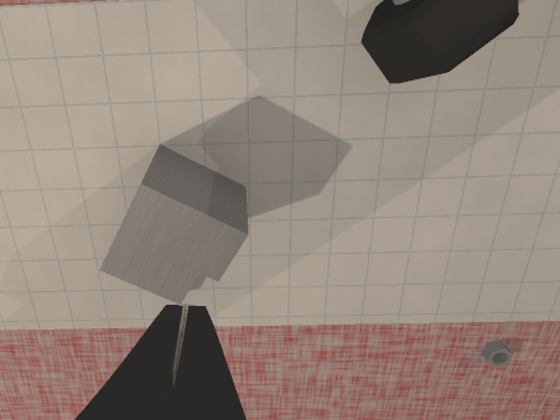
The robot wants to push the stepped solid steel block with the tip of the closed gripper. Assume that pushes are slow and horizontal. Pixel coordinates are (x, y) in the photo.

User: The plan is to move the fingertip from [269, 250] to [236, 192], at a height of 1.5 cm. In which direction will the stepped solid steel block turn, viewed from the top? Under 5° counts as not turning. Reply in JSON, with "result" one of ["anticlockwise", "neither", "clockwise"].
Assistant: {"result": "anticlockwise"}
